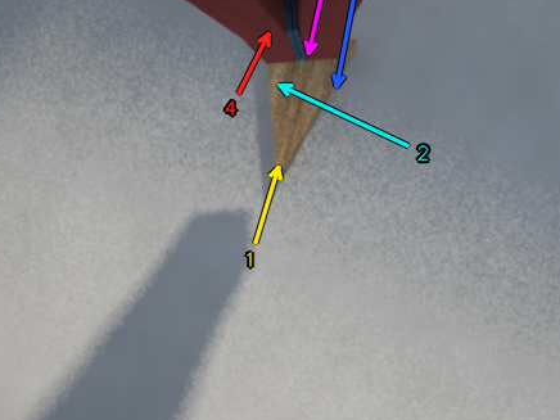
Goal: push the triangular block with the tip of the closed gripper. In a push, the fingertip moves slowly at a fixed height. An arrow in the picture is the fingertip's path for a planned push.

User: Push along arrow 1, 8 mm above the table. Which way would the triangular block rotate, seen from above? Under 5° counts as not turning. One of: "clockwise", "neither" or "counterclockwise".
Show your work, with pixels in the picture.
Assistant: The push goes from (255, 242) to (278, 167).
In the picture, it goes mostly up.
The center of mass is at (301, 83).
The push's line passes through the center of mass.
Pushing up, through the center of mass, slides it with almost no turn.
Answer: neither
